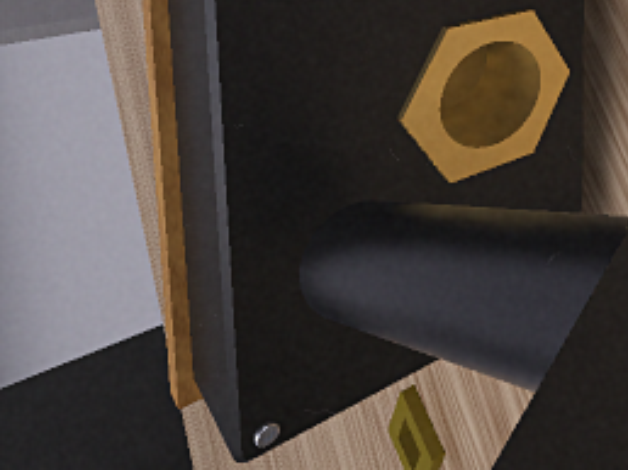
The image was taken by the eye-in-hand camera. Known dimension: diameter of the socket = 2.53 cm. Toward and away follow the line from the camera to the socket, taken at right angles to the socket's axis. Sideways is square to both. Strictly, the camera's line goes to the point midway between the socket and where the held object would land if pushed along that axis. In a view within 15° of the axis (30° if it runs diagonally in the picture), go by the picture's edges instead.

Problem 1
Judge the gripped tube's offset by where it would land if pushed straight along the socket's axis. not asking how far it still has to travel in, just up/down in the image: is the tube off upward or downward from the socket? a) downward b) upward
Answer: a
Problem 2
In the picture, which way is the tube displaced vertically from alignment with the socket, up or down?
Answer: Down
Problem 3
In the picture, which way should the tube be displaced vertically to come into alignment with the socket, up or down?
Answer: Up
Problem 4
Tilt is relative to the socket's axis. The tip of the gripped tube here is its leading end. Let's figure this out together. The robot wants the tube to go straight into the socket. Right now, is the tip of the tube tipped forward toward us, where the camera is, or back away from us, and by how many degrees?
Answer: Back away from us, 16 degrees.
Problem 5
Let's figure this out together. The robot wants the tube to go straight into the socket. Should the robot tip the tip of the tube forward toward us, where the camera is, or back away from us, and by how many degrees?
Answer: Forward toward us, 16 degrees.
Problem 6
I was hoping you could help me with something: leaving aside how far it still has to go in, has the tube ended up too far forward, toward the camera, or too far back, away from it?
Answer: forward
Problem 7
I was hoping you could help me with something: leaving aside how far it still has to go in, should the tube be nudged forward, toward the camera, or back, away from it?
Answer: back
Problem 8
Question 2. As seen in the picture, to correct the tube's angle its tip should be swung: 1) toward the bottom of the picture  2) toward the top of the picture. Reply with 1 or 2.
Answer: 2
